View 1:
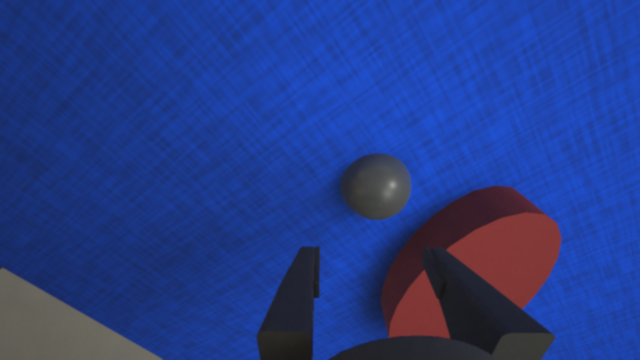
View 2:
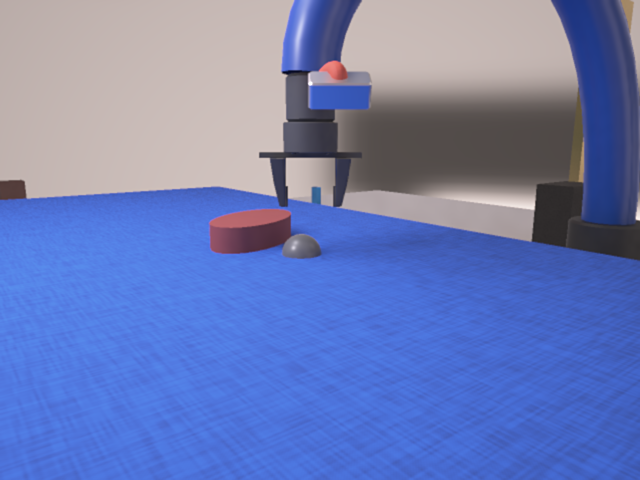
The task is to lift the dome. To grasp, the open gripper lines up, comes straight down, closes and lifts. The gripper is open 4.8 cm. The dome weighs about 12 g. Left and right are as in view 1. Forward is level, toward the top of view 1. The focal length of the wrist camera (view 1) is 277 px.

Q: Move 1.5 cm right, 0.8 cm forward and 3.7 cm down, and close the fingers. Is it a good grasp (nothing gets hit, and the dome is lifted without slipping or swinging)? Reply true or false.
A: false

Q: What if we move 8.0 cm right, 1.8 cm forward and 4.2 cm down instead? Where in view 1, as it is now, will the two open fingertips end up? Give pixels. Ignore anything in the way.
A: (461, 177) and (545, 178)

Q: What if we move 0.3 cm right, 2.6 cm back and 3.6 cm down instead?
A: (325, 244) and (401, 244)
